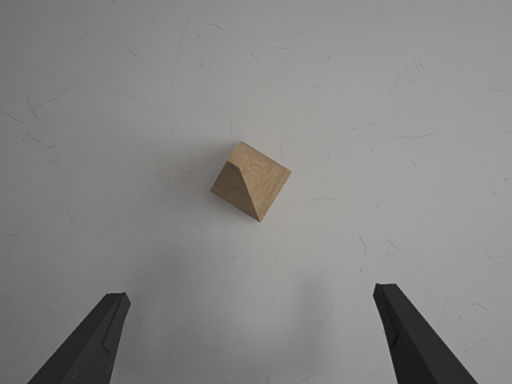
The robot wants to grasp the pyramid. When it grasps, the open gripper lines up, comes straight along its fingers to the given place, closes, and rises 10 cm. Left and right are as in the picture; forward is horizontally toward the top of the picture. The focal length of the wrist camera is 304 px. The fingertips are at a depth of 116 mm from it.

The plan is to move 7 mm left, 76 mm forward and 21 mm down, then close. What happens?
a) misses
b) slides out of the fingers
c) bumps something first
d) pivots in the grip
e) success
e
